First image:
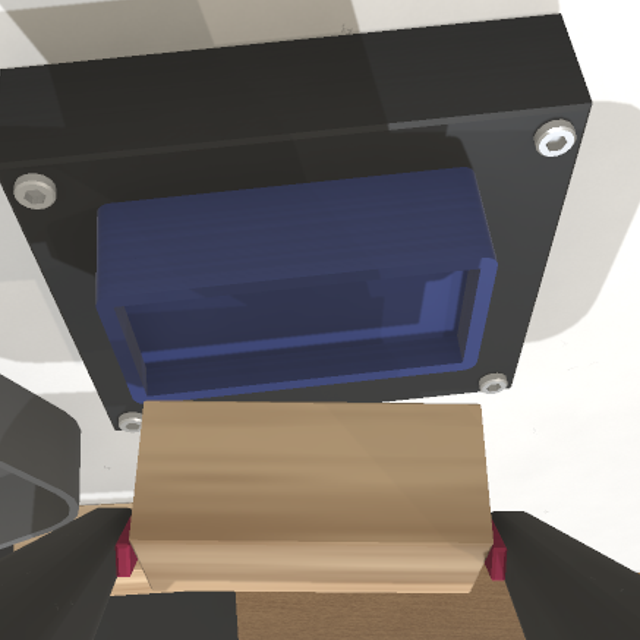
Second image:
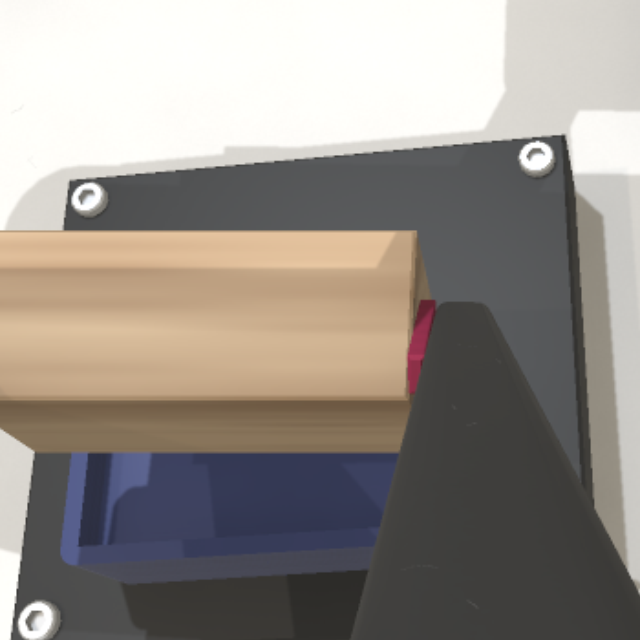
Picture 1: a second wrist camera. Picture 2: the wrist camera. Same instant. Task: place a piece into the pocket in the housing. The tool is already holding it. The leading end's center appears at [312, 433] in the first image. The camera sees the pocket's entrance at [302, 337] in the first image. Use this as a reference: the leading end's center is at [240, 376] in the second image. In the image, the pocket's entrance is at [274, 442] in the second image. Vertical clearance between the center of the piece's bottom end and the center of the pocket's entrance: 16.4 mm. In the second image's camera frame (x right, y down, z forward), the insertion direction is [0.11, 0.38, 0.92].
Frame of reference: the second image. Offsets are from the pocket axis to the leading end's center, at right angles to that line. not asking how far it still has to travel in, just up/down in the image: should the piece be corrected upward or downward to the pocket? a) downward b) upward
a
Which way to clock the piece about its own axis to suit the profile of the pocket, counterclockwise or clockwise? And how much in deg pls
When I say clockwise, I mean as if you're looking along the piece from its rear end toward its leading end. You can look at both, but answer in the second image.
Counterclockwise, 2°
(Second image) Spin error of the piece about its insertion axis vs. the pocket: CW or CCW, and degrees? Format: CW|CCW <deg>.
CW 2
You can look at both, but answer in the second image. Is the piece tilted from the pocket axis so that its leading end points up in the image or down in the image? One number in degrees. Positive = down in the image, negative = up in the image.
1
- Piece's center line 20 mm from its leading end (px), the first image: [311, 542]
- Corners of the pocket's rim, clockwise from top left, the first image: [113, 307], [480, 268], [462, 362], [147, 396]
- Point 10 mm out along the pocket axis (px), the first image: [307, 385]
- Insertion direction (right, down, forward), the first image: [-0.10, -0.87, 0.49]
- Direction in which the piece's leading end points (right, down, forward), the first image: [0.01, -0.88, 0.48]
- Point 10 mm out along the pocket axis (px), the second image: [252, 424]
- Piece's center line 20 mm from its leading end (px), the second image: [203, 325]
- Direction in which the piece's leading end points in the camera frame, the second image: [0.00, 0.40, 0.92]
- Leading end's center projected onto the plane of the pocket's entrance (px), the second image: [276, 408]
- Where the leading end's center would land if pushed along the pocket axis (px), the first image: [303, 353]
